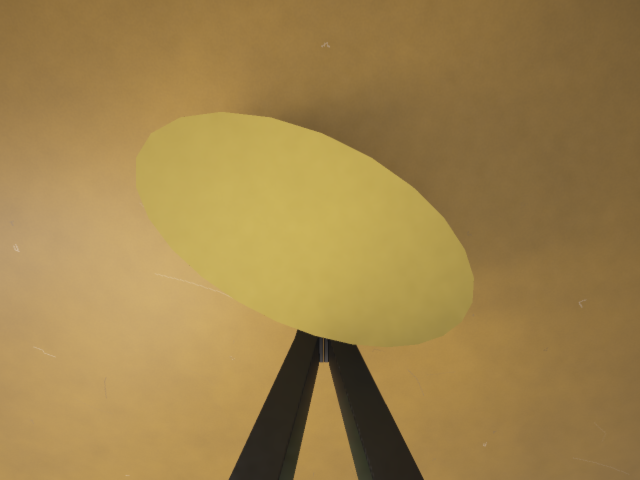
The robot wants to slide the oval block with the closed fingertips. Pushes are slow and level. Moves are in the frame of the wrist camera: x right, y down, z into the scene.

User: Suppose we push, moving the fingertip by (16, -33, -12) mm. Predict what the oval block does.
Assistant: It slides, and turns counterclockwise by about 20° (seen from above).
